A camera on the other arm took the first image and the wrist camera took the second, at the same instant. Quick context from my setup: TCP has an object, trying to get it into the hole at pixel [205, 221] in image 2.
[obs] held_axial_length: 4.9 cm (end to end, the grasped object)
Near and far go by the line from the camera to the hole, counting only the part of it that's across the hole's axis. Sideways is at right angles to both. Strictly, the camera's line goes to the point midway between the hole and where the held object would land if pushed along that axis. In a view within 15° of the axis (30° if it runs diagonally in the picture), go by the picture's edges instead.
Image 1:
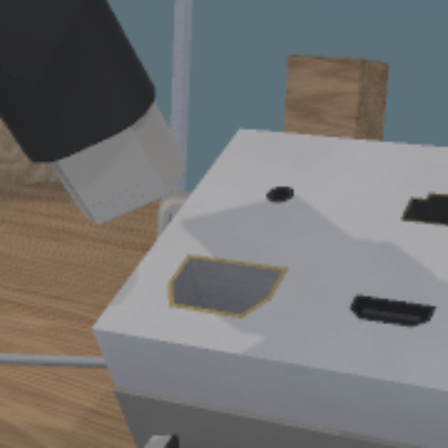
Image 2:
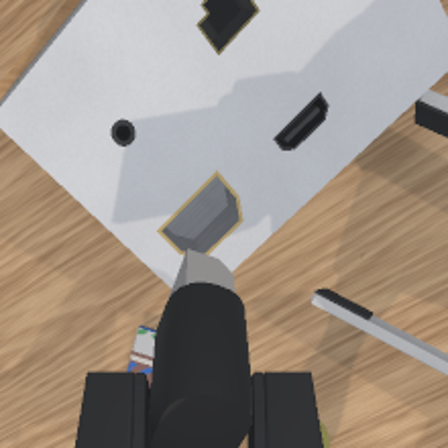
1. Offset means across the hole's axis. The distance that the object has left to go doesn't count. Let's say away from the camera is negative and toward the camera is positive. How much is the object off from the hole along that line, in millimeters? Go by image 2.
-5.8 mm

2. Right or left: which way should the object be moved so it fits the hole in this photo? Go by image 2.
right

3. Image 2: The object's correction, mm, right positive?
9.9 mm

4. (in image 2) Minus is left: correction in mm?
9.9 mm

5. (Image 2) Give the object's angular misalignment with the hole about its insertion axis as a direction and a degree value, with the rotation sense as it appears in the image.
anticlockwise 29.5 deg

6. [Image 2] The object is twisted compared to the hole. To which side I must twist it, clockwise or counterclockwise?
Clockwise

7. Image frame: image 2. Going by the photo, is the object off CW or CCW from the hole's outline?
It's off 29.5° CCW.

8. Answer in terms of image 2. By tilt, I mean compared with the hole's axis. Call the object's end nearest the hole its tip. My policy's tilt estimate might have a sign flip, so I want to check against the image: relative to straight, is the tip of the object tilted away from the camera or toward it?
The tip is tilted toward the camera.

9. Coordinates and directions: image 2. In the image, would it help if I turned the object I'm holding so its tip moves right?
No

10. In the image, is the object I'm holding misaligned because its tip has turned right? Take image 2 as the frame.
Yes

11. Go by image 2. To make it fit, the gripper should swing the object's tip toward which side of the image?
Left
